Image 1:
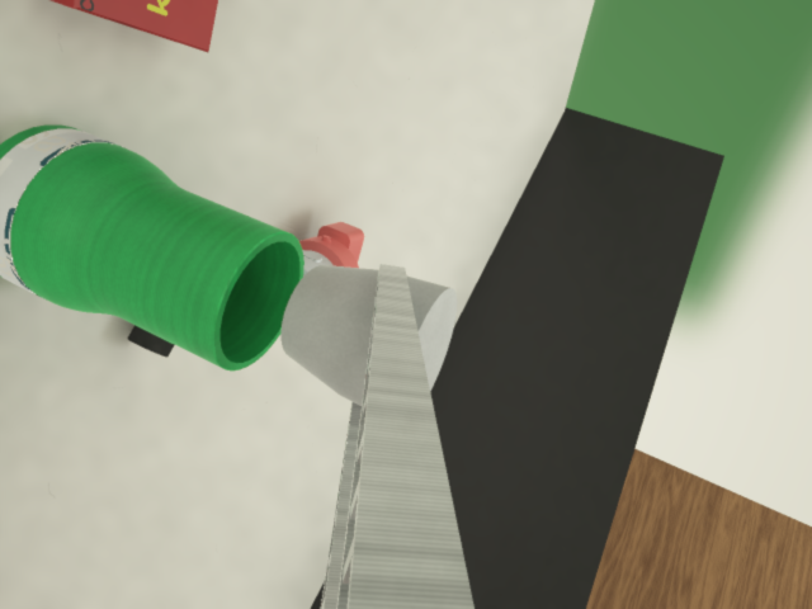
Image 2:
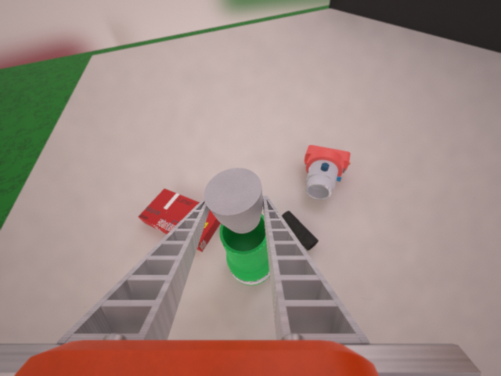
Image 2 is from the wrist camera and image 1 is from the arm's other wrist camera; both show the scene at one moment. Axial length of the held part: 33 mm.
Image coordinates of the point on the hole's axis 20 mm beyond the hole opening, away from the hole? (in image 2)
(241, 215)
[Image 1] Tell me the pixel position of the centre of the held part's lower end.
(310, 311)
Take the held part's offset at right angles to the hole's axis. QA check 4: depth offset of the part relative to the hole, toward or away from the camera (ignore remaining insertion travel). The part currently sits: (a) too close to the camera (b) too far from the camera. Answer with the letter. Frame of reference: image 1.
b
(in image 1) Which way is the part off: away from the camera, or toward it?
away
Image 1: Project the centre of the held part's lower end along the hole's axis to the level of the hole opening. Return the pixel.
(273, 295)
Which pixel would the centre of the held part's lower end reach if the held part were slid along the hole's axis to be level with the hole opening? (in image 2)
(244, 224)
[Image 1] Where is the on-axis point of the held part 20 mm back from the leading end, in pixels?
(379, 338)
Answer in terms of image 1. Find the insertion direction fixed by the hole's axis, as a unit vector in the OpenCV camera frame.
[-0.89, -0.38, 0.24]
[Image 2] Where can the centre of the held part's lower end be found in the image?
(243, 217)
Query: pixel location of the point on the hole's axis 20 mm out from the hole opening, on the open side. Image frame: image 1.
(331, 333)
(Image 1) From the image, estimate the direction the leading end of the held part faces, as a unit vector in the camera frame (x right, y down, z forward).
[-0.90, -0.32, 0.30]
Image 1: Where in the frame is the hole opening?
(263, 302)
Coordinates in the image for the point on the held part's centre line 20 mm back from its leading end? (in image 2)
(237, 201)
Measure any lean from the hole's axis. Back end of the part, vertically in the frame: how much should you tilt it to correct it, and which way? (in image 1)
3°, down
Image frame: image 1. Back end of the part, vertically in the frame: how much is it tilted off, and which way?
3°, up
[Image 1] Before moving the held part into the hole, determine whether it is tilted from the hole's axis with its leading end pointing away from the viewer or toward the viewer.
away
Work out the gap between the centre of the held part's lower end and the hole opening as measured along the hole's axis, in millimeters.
11.3
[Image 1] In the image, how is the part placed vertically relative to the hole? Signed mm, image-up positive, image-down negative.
+2.8 mm
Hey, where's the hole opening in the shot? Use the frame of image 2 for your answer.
(244, 229)
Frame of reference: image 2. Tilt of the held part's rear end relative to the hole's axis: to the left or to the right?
left
